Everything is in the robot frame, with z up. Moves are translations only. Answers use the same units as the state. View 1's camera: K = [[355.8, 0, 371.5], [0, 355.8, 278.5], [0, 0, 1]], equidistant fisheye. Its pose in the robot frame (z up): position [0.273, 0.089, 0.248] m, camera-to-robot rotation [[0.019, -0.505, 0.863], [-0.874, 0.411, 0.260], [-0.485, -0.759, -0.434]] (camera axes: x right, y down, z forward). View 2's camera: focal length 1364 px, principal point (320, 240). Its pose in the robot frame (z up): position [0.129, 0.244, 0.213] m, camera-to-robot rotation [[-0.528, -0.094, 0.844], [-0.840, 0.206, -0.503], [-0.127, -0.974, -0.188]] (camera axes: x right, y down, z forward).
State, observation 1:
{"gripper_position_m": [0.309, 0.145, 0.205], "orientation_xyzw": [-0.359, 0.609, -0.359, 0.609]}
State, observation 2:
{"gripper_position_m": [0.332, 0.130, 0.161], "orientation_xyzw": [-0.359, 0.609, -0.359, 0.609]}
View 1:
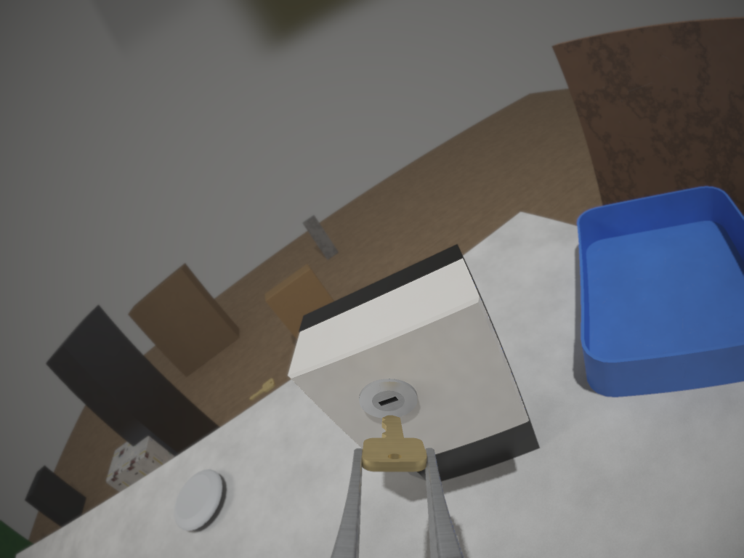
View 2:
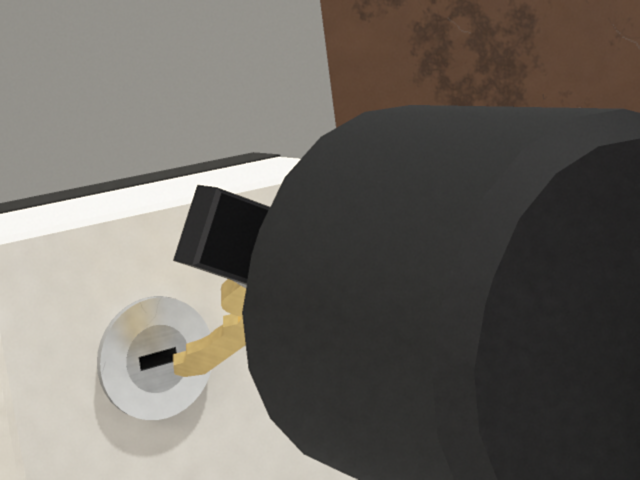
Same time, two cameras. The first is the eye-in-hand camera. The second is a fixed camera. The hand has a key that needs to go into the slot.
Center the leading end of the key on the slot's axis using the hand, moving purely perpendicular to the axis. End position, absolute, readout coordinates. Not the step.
[0.332, 0.130, 0.162]
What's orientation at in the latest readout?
[-0.359, 0.609, -0.359, 0.609]
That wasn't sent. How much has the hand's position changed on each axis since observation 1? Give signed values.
[0.023, -0.015, -0.044]
